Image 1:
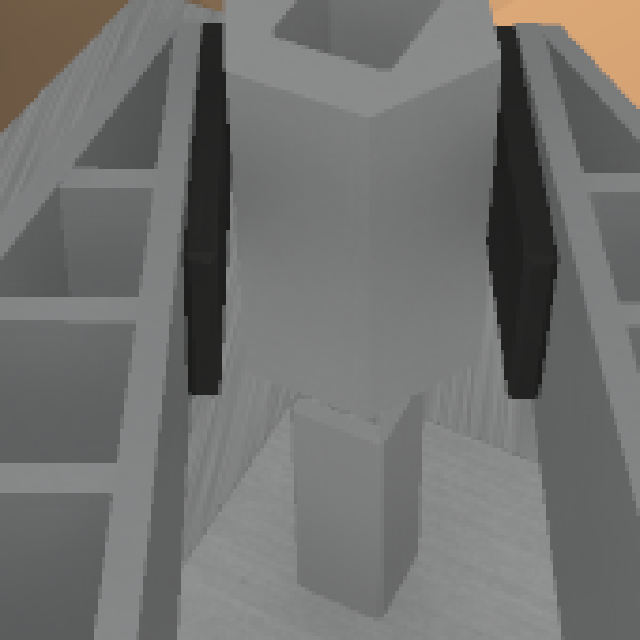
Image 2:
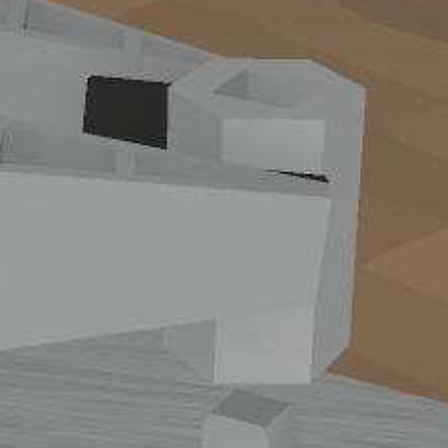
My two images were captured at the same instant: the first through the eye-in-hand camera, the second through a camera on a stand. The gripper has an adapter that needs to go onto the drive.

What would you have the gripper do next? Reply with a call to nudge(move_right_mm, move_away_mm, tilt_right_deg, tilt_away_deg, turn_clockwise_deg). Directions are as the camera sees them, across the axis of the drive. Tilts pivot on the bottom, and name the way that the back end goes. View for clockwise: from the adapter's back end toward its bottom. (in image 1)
nudge(-0.1, -0.2, 0, 0, 0)
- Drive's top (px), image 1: (357, 382)
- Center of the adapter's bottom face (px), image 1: (358, 317)
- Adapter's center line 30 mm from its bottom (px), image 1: (357, 52)
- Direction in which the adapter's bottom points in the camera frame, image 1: [0.03, 0.76, 0.65]
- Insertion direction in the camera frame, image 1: [0.03, 0.76, 0.64]
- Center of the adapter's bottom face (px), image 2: (256, 347)
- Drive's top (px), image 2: (251, 408)
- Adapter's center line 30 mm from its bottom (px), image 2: (266, 116)
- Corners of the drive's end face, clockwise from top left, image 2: (209, 413), (237, 387), (293, 403), (266, 429)
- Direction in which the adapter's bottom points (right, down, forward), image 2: [-0.03, 0.88, 0.47]
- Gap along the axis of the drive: 8.5 mm
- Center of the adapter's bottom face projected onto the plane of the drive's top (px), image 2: (252, 408)
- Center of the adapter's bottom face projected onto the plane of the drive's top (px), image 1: (358, 380)
